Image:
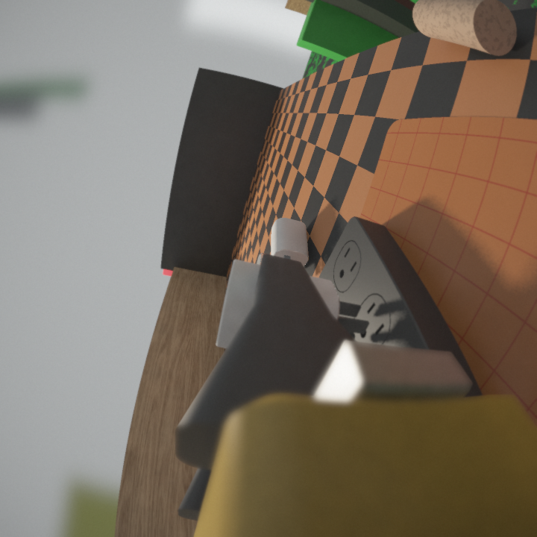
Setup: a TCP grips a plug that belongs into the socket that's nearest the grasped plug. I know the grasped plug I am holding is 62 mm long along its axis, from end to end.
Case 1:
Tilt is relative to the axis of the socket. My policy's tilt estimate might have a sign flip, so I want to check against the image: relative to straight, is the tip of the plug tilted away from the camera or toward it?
The tip is tilted toward the camera.
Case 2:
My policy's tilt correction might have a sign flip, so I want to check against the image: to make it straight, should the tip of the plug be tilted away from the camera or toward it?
The tip should be tilted away from the camera.
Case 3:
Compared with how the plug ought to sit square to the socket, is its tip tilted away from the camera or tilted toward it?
Toward it
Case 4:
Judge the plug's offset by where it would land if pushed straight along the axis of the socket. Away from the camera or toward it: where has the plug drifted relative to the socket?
Away from it
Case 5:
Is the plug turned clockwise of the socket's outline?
No.
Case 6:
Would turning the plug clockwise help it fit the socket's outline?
Yes.
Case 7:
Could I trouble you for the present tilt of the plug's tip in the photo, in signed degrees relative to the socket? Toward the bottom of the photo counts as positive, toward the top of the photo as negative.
+3°
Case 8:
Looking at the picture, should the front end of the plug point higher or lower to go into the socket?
higher
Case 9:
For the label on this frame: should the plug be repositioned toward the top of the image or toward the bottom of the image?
Top
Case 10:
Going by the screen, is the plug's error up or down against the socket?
The error is down on the screen.
